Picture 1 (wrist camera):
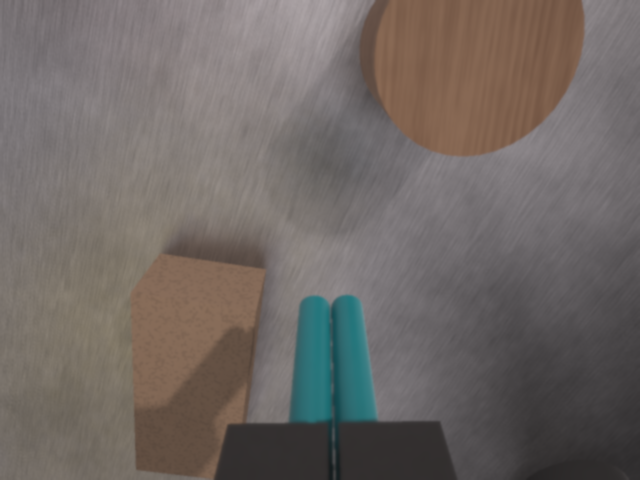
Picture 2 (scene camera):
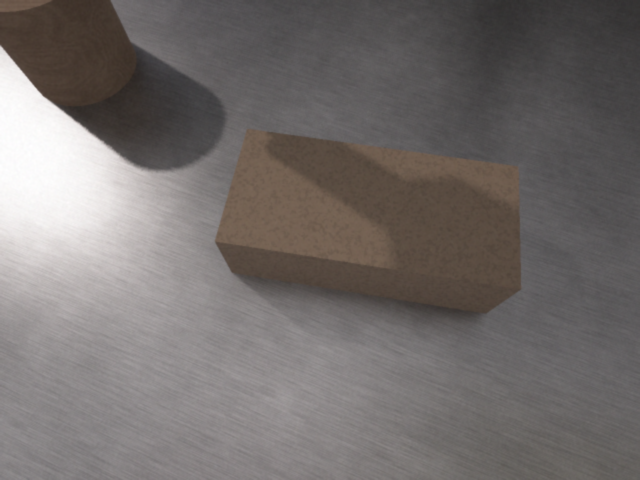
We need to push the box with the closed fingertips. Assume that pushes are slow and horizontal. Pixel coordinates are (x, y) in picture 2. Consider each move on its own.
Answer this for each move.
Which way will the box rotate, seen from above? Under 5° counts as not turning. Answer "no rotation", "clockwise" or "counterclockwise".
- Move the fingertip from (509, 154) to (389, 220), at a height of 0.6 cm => clockwise
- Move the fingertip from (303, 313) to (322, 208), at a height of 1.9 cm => clockwise
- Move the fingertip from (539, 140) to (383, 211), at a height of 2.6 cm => clockwise
